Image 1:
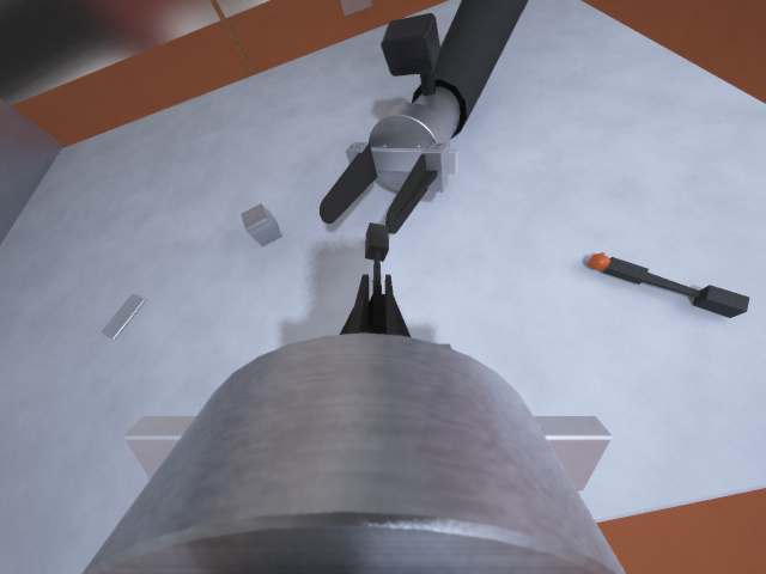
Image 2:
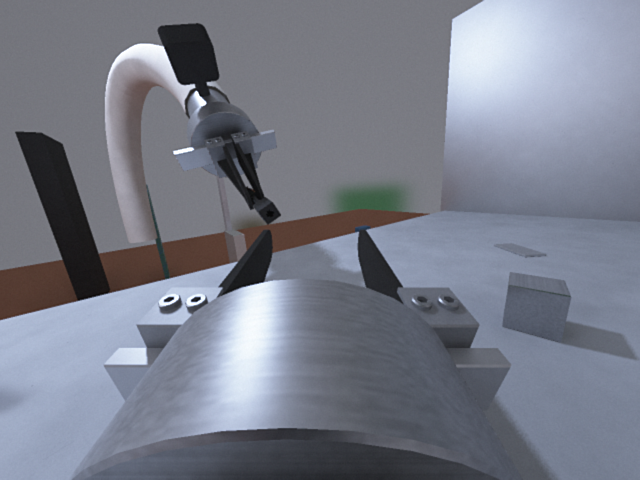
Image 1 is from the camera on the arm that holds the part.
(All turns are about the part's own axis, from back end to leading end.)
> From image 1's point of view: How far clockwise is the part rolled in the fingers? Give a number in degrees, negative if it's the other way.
16
